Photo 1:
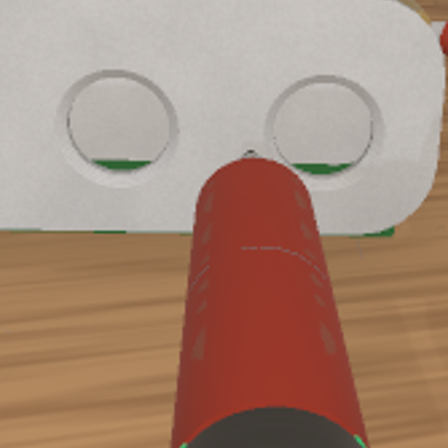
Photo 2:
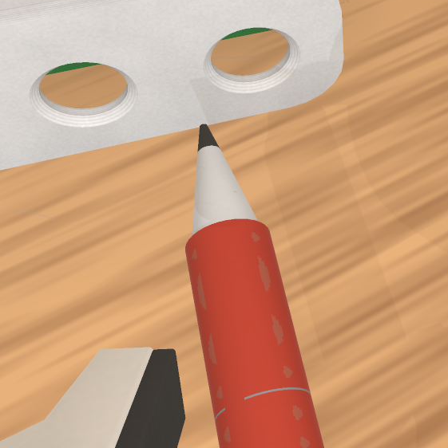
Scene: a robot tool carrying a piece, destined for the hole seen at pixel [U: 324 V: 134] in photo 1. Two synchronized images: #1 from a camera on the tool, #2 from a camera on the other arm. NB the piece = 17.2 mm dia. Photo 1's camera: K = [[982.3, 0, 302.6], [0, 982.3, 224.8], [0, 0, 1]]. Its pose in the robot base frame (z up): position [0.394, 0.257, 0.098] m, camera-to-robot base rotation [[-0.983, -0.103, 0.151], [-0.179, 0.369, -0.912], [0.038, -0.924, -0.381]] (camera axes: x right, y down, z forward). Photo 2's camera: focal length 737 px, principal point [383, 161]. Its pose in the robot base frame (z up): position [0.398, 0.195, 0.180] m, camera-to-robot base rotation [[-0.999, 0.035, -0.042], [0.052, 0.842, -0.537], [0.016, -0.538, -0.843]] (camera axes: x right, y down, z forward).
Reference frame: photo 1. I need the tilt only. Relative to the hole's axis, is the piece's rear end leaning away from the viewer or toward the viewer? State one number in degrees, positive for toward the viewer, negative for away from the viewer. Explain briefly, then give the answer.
Leading end at [250, 154]
50 mm back along its center line: [257, 262]
If it were straight, that would be at [250, 277]
The difference has a component of 13.2 px toward the viewer
At about 7.04 px/mm, that's 13.2 / 7.04 = 1.9 mm
Its rear end leans asin(1.9 / 50) = 2° that way, so its leading end points away from the viewer
So: 2

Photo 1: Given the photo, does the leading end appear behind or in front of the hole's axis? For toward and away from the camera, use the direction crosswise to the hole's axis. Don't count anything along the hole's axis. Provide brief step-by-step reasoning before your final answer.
Photo 1: leading end at [250, 154], hole at [324, 134]
Photo 2: leading end at [203, 126], hole at [252, 62]
Let g be the gap along the axis, d the offset away from photo 1's camera, and s the offset to the right in photo 1
s ≈ -13.9 mm
In photo 1 it looks 0.5 mm out along the axis: 0.3 g + 0.95 d + 0.11 s = 0.5
In photo 2 it looks 11.6 mm out along the axis: 0.76 g + 0.65 d - 0.07 s = 11.6
Solving: g = 16.7 mm, d = -3.1 mm
So: In front

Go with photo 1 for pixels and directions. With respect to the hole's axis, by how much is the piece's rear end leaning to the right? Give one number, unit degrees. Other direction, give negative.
1

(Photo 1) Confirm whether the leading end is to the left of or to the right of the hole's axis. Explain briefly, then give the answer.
Leading end at [250, 154], hole at [324, 134]
Gap along the axis ≈ 16.7 mm
Pushed straight in, it lands at [250, 127]
Its miss has a component of 72.3 px to the left
Scale that way ≈ 5.19 px/mm
Offset = 72.3 / 5.19 = 13.9 mm
So: Left
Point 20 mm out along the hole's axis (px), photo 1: [332, 168]
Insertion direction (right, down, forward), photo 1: [-0.05, -0.38, 0.92]
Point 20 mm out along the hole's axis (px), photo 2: [268, 127]
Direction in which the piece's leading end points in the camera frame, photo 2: [-0.29, -0.79, 0.54]
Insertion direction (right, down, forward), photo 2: [-0.28, -0.81, 0.51]
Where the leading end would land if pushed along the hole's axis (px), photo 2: [192, 71]
